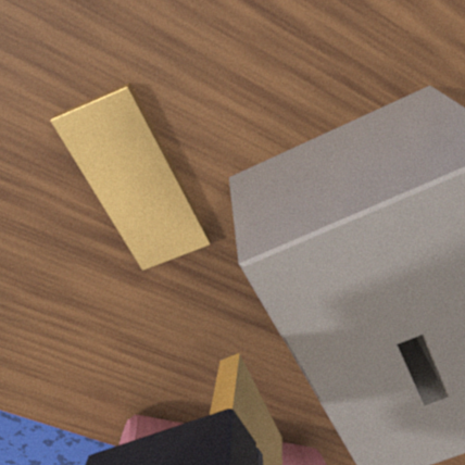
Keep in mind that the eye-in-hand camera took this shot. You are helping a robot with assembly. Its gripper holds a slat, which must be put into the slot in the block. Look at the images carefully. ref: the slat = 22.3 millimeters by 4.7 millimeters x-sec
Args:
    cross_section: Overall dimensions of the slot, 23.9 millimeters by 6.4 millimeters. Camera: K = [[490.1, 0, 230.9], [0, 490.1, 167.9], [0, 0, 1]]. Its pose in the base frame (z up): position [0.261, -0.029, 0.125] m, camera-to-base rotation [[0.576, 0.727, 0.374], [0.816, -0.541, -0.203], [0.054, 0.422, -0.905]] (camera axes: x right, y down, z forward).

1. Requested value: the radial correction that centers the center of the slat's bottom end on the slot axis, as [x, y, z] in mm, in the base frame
[27.4, 33.5, 0.0]
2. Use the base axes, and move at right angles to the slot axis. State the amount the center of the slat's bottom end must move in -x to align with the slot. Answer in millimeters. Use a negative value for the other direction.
-27
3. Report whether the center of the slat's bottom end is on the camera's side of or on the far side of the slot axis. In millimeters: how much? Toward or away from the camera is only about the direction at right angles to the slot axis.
16 mm to the camera's side
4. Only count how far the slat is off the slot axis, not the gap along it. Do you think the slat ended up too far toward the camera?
Yes
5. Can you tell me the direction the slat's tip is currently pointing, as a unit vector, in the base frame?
[0.30, -0.04, -0.95]
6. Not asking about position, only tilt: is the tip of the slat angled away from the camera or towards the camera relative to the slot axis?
Away
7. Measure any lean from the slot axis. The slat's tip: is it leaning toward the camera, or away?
away
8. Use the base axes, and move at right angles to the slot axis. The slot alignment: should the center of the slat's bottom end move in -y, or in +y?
+y
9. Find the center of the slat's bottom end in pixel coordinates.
[251, 398]
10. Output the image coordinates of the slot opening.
[423, 372]
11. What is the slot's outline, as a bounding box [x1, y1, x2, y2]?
[396, 335, 448, 406]
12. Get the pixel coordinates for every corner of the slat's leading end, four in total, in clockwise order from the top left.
[220, 360], [239, 352], [281, 436], [262, 443]
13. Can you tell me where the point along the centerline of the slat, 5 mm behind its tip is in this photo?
[250, 413]
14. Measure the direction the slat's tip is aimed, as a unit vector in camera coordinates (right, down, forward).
[0.09, -0.16, 0.98]
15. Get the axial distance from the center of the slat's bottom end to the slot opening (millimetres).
8
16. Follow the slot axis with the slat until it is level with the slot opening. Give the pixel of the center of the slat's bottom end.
[248, 371]
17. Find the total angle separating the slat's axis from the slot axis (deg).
17
